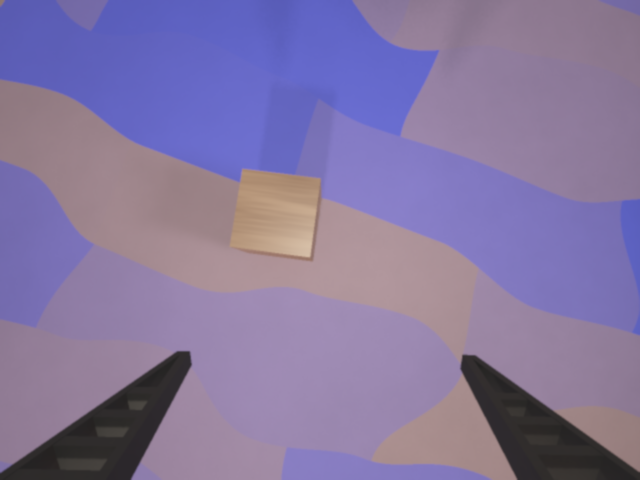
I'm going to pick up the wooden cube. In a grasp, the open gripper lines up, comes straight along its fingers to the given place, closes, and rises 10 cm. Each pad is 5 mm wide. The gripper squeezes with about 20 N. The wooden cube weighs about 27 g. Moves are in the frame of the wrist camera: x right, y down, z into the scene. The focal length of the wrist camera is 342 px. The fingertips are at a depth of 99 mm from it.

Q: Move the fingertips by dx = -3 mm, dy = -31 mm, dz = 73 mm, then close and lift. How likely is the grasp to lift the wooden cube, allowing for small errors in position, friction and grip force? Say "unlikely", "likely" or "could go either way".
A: unlikely

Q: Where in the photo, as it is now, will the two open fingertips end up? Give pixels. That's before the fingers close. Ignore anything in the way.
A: [239, 245] and [394, 246]

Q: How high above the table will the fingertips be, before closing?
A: 13 mm

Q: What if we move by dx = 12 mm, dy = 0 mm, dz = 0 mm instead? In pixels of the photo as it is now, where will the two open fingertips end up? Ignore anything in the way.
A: [230, 357] and [501, 361]

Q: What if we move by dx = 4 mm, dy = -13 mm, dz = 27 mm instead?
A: [230, 296] and [442, 298]

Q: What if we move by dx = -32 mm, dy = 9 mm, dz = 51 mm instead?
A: [160, 339] and [338, 341]

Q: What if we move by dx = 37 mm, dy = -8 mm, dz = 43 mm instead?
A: [317, 302] and [506, 304]

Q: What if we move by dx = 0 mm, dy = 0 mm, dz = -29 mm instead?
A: [138, 405] and [519, 412]

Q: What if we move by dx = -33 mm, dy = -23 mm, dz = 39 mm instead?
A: [144, 268] and [337, 270]

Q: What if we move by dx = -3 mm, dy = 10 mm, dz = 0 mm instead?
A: [181, 392] and [451, 396]
